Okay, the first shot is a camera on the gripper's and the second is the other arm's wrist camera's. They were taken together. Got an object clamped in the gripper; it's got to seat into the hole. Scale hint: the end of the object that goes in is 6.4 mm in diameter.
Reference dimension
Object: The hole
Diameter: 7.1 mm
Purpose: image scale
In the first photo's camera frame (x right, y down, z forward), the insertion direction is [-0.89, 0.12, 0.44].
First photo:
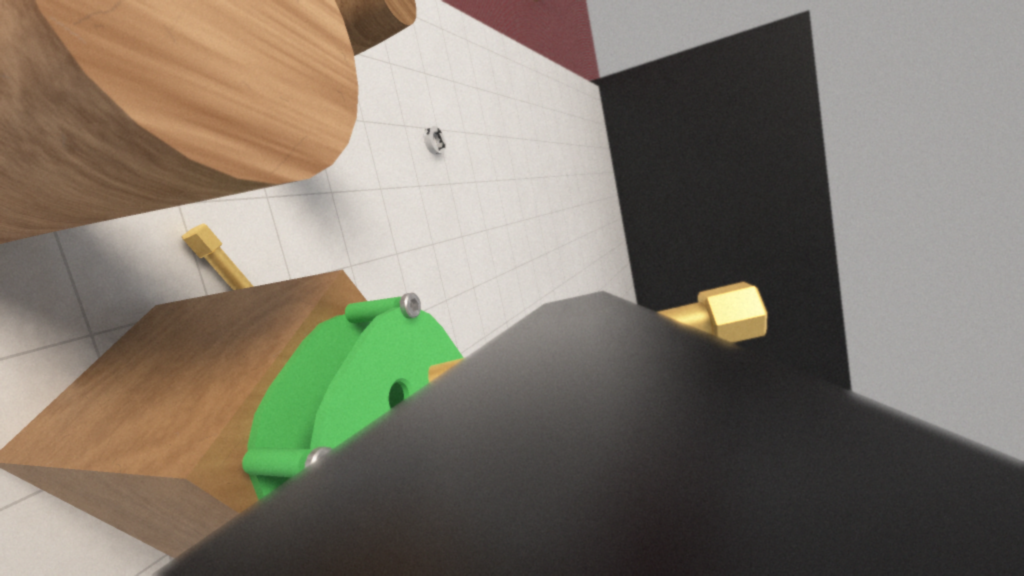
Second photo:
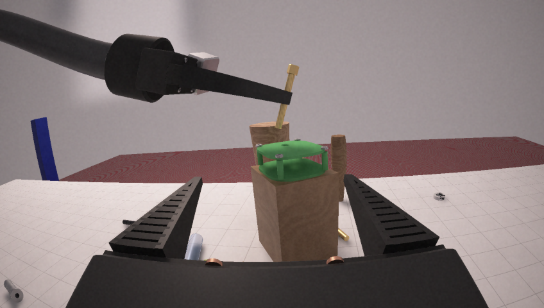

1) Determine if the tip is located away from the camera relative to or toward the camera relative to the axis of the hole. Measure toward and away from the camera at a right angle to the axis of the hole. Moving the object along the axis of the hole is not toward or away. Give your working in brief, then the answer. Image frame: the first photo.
The first photo: tip at (434, 381), hole at (401, 397)
The second photo: tip at (278, 128), hole at (285, 144)
Let g be the gap along the axis, d the offset away from the first photo's camera, and s the offset downward in the first photo
s ≈ -3.0 mm
In the first photo it looks 6.3 mm out along the axis: 0.77 g + 0.64 d + 0.01 s = 6.3
In the second photo it looks 16.3 mm out along the axis: 0.98 g - 0.1 d - 0.17 s = 16.3
Solving: g = 15.2 mm, d = -8.5 mm
Answer: Toward
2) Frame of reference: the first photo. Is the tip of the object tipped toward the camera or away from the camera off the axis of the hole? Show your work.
If it were straight, the object would be seen about 54° from end-on
It's seen about 70° from end-on
Its back end leans 70 - 54 = 16° away from the camera, so its tip points toward the camera
Answer: Toward
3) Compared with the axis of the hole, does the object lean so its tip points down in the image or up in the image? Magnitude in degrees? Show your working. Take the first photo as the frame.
Tip at (434, 381)
50 mm back along its center line: (692, 322)
If it were straight, that would be at (705, 369)
The difference has a component of 53.0 px up in the image
At about 6.06 px/mm, that's 53.0 / 6.06 = 8.7 mm
Its back end leans asin(8.7 / 50) = 10° that way, so its tip points down in the image
Answer: 10° down
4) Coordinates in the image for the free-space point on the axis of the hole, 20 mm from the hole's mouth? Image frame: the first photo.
(477, 395)
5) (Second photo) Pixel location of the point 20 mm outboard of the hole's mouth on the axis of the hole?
(283, 123)
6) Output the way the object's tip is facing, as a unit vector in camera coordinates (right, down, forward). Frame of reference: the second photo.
[-0.24, 0.95, 0.22]
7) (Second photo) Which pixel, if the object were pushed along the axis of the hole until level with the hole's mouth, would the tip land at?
(279, 143)
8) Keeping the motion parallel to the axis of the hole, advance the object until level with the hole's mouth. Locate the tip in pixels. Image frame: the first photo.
(375, 384)
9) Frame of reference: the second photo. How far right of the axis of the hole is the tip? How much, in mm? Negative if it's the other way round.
-5.6
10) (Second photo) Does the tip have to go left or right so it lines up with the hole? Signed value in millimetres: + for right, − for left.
5.6
